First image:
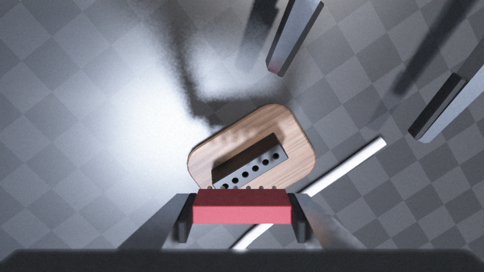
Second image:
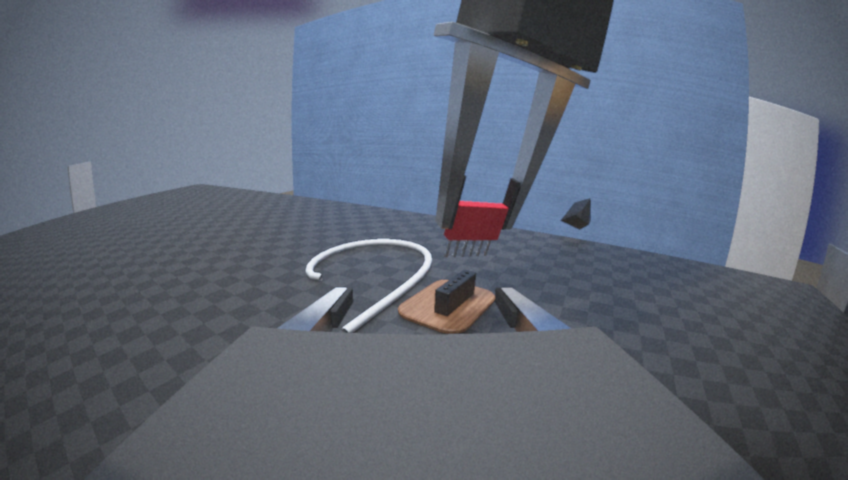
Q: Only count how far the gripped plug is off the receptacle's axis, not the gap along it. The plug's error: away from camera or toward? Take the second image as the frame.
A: Away from the camera.

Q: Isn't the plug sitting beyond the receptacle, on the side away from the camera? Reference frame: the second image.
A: Yes

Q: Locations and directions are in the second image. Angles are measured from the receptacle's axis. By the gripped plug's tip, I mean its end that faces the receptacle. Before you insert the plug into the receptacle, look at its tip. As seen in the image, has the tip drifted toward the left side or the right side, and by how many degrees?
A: The left side, 12 degrees

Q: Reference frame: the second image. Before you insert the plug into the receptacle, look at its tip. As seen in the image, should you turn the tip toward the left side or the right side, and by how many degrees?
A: The right side, 12 degrees

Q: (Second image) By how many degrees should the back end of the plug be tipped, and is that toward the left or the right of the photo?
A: 12°, toward the left.

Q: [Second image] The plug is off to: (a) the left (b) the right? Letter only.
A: b

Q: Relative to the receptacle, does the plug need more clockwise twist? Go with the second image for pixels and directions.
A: No.

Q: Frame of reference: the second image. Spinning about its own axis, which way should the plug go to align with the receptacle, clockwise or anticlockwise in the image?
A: It should go anticlockwise.

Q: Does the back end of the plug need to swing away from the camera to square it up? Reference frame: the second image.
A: Yes

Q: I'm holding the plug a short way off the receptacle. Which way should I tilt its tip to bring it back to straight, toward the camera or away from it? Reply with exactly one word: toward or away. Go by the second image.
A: toward

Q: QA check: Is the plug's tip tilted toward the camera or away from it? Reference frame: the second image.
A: The tip is tilted 7° away from the camera.
